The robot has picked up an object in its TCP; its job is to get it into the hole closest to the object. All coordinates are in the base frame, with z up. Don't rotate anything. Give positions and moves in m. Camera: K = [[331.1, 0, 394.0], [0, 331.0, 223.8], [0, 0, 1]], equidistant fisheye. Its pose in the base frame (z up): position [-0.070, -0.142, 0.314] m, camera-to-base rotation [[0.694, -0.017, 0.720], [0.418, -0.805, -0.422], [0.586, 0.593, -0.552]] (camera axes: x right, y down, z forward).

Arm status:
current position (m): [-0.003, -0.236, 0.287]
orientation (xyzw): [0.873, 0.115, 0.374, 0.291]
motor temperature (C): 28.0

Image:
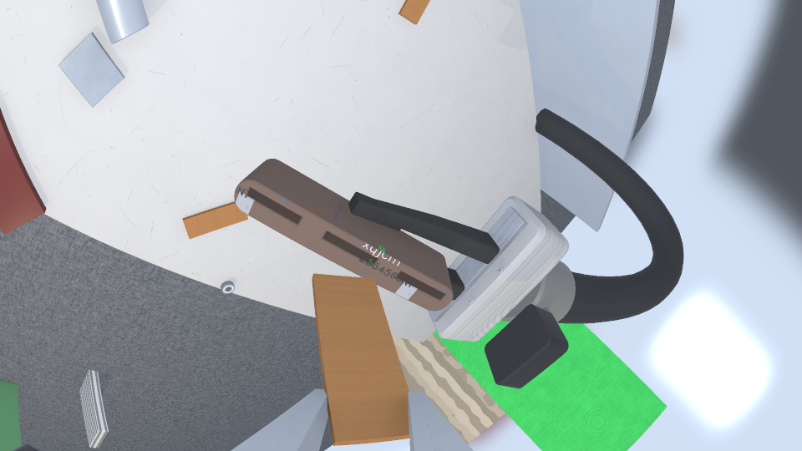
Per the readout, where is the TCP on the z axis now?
0.287 m
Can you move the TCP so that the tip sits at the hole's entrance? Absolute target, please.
[0.011, -0.234, 0.270]
